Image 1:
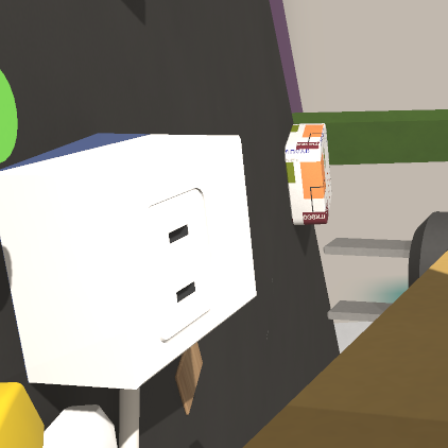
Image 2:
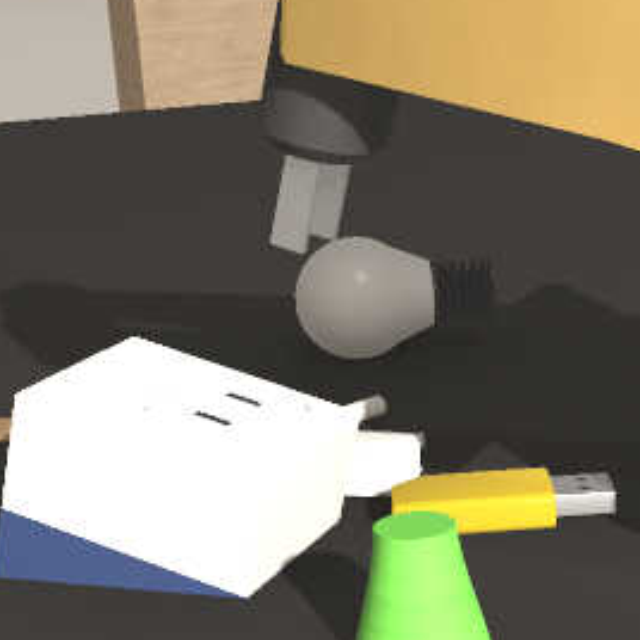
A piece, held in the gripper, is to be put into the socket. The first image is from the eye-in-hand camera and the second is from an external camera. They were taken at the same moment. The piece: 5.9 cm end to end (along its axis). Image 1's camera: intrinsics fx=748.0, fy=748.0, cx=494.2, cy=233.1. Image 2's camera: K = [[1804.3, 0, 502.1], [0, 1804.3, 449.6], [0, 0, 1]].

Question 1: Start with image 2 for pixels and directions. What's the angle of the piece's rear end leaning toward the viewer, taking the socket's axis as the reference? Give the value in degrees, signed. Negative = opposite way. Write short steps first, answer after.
If it were straight, the piece would be seen about 73° from end-on
It's seen about 73° from end-on
Its rear end leans 73 - 73 = 0°
Answer: 0

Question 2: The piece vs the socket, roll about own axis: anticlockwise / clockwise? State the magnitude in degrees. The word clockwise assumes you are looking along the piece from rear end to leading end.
Clockwise, 1°

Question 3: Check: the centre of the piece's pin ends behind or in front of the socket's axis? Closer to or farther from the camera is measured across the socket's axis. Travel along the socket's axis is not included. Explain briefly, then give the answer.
Image 2: leading end at [303, 242], socket at [228, 408]
Image 1: leading end at [330, 277], socket at [182, 263]
Let g be the gap along the axis, d the offset away from image 2's camera, and s the offset to the right in image 2
s ≈ 8.0 mm
In image 2 it looks 31.3 mm out along the axis: 0.92 g + 0.38 d = 31.3
In image 1 it looks 1.7 mm across the axis (down is positive): 0.75 d + 0.66 s = 1.7
Solving: g = 36.0 mm, d = -4.8 mm
Answer: In front
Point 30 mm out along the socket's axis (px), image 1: [319, 268]
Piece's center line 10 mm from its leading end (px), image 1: [381, 280]
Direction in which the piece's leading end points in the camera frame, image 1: [-0.99, -0.04, 0.15]
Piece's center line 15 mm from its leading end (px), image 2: [318, 160]
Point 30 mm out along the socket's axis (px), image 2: [254, 257]
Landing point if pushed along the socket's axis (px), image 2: [269, 426]
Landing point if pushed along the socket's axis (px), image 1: [155, 270]
